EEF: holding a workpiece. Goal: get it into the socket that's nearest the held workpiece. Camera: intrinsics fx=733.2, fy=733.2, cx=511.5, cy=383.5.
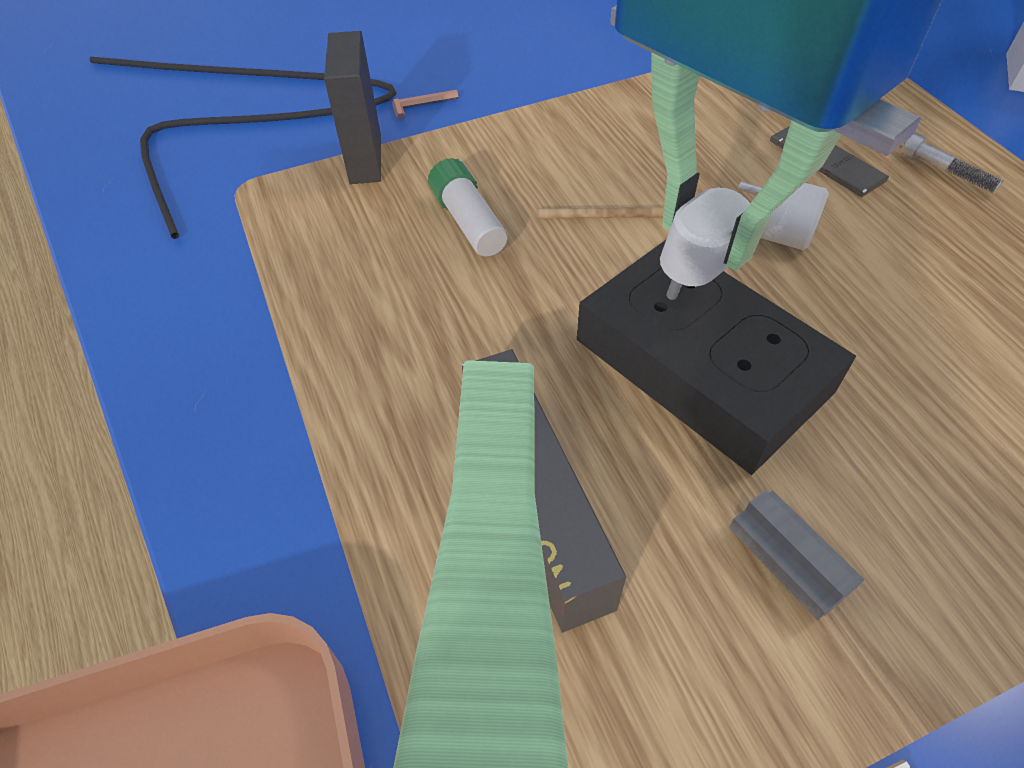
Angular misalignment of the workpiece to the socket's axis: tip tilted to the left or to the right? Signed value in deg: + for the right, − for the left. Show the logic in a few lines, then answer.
Tip at (686,284)
30 mm back along its center line: (707,234)
If it were straight, that would be at (699,229)
The difference has a component of 8.6 px to the right
At about 2.68 px/mm, that's 8.6 / 2.68 = 3.2 mm
Its back end leans asin(3.2 / 30) = 6° that way, so its tip points to the left
Final answer: -6
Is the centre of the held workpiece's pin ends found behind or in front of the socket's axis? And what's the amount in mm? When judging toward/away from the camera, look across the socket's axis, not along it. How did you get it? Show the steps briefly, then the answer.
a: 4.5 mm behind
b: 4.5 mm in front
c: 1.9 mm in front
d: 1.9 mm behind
Tip at (686,284), socket at (675,295)
Gap along the axis ≈ 2.7 mm
Pushed straight in, it lands at (685,289)
Its miss has a component of 7.8 px away from the viewer
Scale that way ≈ 1.73 px/mm
Offset = 7.8 / 1.73 = 4.5 mm
Final answer: a
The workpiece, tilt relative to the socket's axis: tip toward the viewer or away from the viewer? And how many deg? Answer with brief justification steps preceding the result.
If it were straight, the workpiece would be seen about 46° from end-on
It's seen about 43° from end-on
Its back end leans 46 - 43 = 3° toward the viewer, so its tip points away from the viewer
Final answer: 3 degrees away
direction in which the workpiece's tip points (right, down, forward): [-0.07, 0.52, 0.85]
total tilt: 7 degrees
